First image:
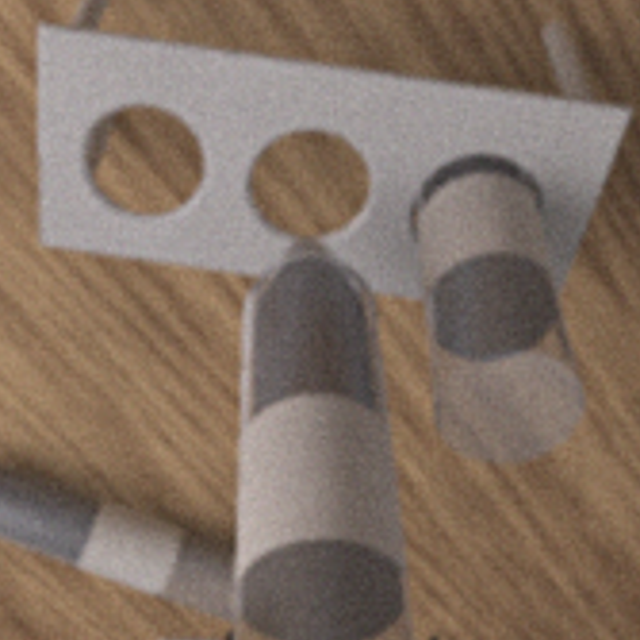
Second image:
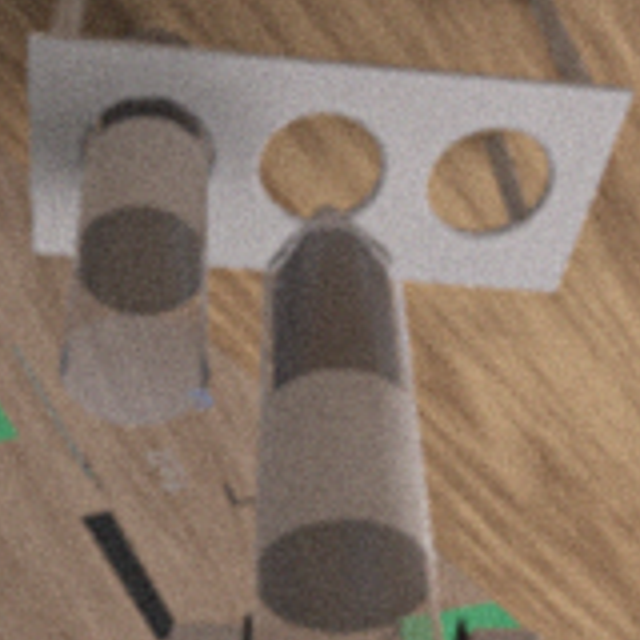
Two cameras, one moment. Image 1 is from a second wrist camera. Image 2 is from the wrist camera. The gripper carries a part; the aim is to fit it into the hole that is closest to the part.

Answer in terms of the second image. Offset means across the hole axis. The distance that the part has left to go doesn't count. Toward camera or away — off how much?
2 mm toward the camera.
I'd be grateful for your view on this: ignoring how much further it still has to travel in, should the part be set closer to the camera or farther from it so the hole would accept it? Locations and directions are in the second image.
farther
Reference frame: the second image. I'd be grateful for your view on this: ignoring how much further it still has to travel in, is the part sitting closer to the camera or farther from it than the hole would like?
closer
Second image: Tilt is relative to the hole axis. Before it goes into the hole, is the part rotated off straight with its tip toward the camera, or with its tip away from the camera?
It's rotated with its tip away from the camera.
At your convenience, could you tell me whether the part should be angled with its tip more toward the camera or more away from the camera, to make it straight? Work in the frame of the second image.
Toward
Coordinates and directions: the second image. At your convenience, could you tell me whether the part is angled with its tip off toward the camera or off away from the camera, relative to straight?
Away
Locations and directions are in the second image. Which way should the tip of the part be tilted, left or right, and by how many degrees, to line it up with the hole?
Left, 3 degrees
